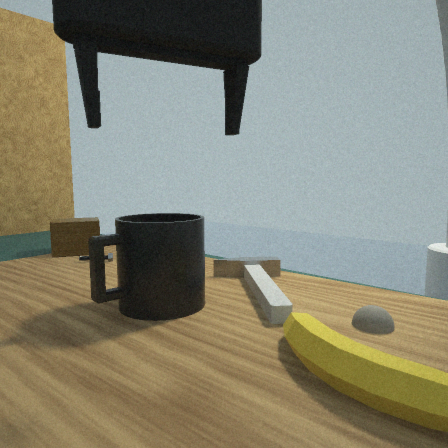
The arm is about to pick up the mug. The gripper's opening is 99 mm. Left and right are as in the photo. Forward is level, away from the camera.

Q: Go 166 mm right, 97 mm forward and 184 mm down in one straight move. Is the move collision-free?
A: No.
